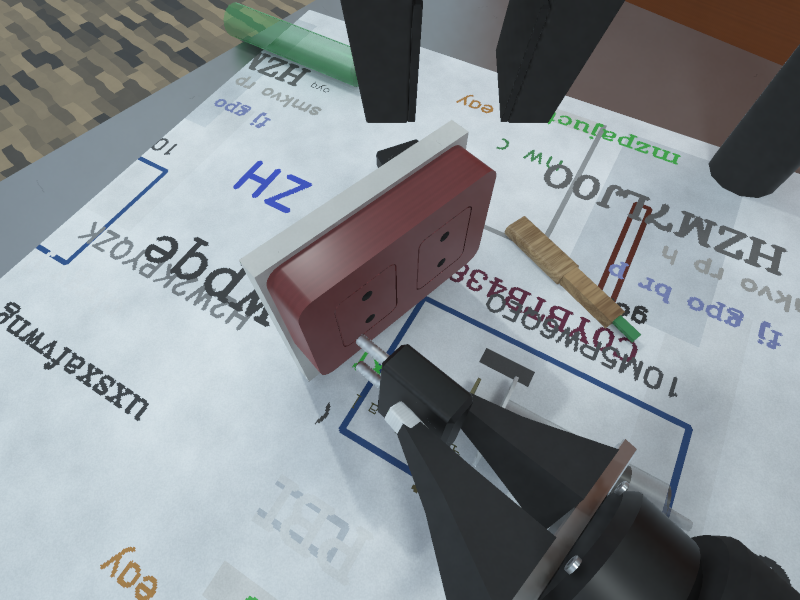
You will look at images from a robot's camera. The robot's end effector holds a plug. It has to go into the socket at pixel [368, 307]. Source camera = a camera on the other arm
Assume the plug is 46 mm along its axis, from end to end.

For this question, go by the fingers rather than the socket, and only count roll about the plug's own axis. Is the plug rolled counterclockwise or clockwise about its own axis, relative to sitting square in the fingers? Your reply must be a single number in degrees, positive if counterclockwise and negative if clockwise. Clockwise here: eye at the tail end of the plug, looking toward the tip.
+17
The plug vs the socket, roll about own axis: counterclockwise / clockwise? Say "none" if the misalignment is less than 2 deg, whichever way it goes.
clockwise
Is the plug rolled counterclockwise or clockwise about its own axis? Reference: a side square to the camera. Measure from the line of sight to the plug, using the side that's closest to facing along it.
clockwise
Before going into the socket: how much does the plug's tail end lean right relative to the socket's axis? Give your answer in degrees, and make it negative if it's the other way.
+7
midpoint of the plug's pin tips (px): (358, 351)
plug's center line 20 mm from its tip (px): (398, 385)
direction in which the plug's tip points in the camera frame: [-0.74, -0.56, 0.37]
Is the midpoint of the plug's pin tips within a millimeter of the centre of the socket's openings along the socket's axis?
no
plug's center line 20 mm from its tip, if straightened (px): (393, 389)
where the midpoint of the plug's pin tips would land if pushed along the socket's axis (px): (341, 332)
